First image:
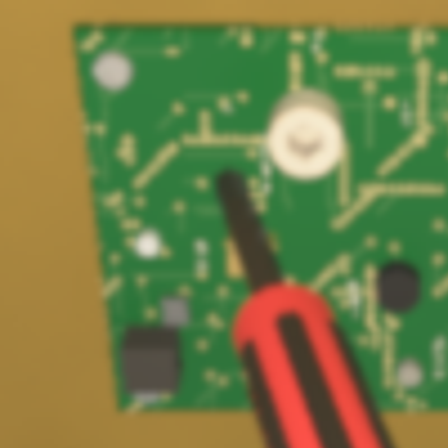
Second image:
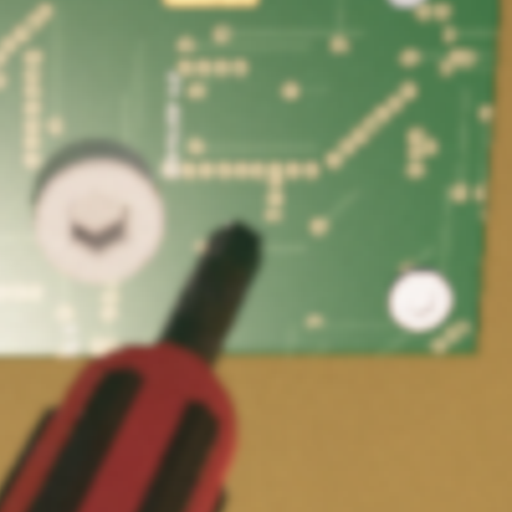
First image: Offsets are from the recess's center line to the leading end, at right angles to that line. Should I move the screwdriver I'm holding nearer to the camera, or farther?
I should move it nearer.
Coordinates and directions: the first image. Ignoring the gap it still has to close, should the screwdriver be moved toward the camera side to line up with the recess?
Yes
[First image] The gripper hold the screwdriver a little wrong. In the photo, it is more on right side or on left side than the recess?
Left side
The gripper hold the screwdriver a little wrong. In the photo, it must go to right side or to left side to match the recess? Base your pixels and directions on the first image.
Right side
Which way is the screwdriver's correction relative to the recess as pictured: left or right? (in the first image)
Right
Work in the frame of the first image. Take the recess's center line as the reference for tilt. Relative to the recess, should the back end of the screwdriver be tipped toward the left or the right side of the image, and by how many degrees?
Toward the left side, 13 degrees
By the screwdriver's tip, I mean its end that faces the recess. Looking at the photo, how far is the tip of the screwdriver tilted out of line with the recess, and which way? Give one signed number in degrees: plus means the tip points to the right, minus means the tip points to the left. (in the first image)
-13°
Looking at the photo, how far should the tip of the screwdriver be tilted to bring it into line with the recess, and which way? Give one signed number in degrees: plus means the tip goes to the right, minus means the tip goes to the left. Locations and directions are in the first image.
13°
